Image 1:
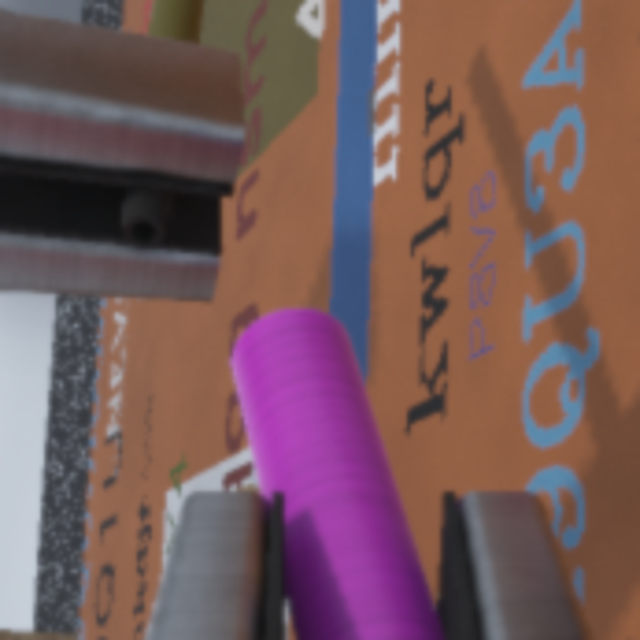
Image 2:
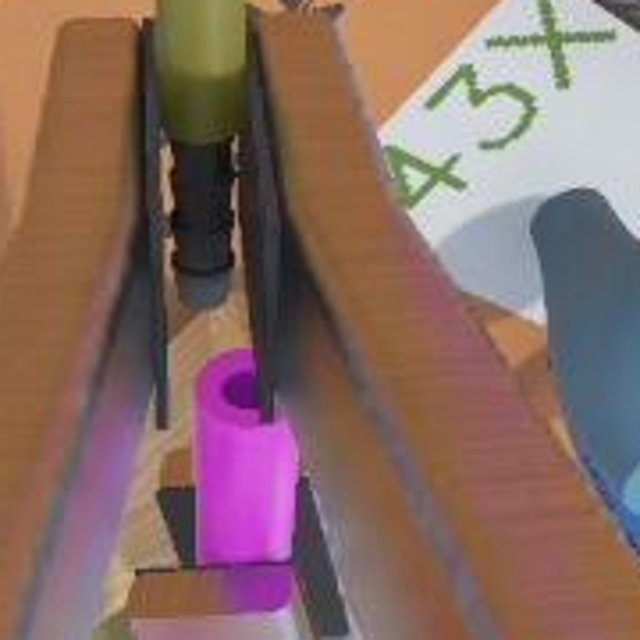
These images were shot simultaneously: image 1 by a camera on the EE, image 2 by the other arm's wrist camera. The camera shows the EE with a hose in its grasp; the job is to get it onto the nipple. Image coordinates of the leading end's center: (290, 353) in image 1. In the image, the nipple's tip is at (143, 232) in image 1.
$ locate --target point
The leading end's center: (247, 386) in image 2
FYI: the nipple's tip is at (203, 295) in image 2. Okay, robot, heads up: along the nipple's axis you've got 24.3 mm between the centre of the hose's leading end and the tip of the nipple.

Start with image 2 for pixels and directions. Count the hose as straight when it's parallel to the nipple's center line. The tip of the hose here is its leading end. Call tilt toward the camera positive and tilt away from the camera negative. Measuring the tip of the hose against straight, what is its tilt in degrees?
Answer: +11°
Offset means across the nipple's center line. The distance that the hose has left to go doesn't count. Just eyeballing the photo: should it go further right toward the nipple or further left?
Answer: It should go further left.
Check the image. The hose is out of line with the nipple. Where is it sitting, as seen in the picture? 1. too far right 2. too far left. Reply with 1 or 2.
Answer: 1
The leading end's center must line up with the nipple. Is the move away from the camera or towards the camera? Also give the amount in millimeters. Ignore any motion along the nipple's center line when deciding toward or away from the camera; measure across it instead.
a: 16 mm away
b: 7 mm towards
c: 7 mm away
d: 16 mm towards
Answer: d
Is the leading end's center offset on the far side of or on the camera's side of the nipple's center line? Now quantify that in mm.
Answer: Far side, 16 mm
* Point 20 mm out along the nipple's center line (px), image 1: (127, 344)
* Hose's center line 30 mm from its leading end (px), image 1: (354, 582)
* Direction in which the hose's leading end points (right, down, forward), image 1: [-0.16, -0.70, 0.69]
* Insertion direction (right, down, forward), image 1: [0.03, -0.69, 0.72]
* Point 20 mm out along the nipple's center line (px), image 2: (205, 459)
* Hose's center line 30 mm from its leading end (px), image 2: (243, 538)
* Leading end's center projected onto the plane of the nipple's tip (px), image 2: (249, 197)
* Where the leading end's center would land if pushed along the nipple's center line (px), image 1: (292, 215)
